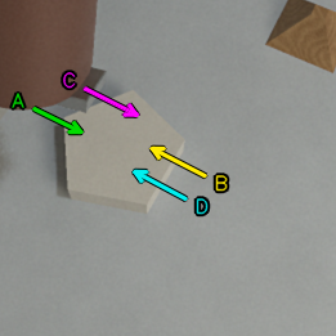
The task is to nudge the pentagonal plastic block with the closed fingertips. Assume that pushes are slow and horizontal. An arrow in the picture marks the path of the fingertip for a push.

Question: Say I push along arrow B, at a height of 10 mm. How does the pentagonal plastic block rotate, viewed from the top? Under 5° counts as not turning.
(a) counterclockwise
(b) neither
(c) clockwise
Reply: a
